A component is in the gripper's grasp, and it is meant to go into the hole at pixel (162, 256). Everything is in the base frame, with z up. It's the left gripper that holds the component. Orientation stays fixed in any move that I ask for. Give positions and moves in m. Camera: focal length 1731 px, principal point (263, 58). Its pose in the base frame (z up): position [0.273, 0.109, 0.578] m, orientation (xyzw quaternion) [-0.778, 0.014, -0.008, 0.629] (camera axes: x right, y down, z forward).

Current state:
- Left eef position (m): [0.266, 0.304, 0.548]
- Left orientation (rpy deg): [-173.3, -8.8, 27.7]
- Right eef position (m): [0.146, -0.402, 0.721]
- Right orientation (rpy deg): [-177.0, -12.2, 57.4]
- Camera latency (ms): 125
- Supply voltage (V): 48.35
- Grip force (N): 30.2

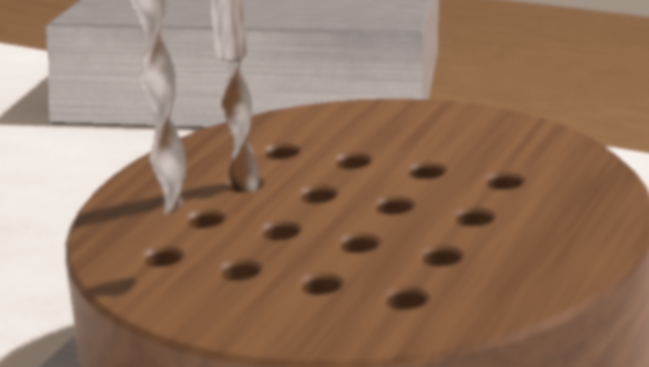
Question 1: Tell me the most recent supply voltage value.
48.35 V

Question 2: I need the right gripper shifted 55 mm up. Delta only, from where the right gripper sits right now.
[0.000, 0.000, 0.055]
